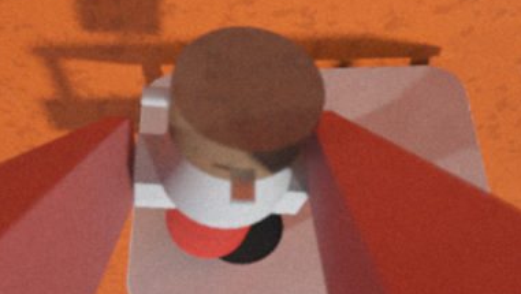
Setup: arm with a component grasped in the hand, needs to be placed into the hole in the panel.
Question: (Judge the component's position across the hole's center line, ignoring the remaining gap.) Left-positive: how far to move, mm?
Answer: -7.7 mm
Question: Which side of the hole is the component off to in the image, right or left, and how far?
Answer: Left, 7.7 mm
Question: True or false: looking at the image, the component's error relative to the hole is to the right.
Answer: False
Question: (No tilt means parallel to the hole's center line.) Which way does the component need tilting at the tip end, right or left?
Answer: Right
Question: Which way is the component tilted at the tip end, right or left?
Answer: Left
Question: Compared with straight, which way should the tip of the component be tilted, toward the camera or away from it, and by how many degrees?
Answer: Toward the camera, 11°
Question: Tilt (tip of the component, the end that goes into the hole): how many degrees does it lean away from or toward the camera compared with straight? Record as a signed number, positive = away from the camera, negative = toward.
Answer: 11°
